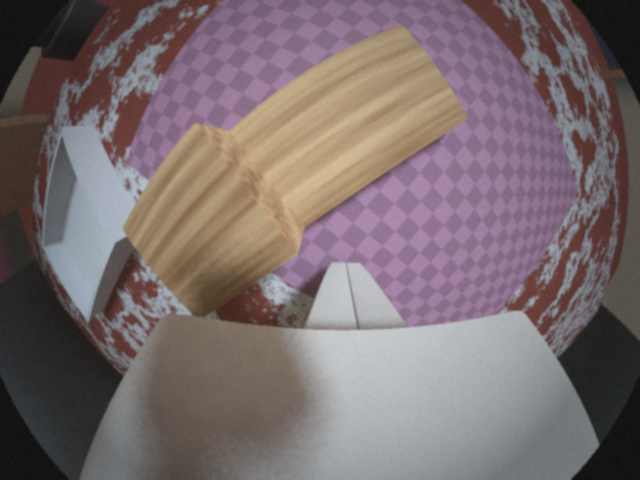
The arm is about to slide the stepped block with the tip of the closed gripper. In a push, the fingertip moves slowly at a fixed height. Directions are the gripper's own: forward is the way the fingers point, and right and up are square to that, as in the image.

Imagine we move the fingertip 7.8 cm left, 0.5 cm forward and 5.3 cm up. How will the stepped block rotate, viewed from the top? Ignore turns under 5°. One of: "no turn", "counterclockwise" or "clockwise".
clockwise
